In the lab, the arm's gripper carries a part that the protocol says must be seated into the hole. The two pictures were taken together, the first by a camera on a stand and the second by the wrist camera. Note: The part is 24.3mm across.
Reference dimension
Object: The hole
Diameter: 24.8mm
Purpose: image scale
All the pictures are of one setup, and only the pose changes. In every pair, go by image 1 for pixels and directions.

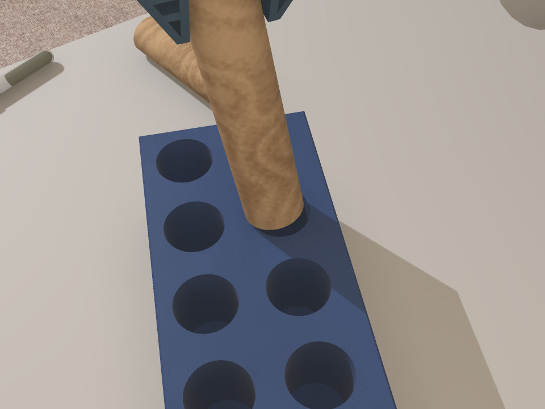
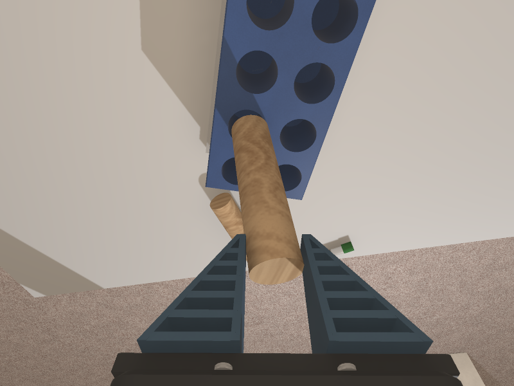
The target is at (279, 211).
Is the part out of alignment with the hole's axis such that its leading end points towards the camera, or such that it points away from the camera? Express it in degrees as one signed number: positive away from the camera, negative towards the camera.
-8

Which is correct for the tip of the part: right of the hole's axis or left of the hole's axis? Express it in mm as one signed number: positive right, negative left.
-2.4
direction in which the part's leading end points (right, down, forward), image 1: [0.18, 0.68, 0.71]

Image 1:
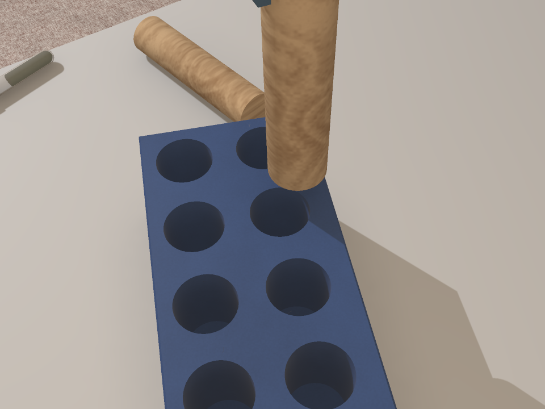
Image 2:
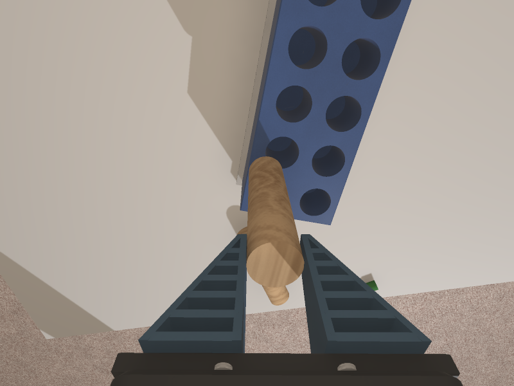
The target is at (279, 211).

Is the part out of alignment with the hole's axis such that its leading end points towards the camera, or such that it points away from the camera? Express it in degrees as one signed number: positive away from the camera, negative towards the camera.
0

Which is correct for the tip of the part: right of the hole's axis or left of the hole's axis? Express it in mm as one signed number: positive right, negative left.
7.1
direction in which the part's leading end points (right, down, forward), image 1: [0.02, 0.59, 0.81]
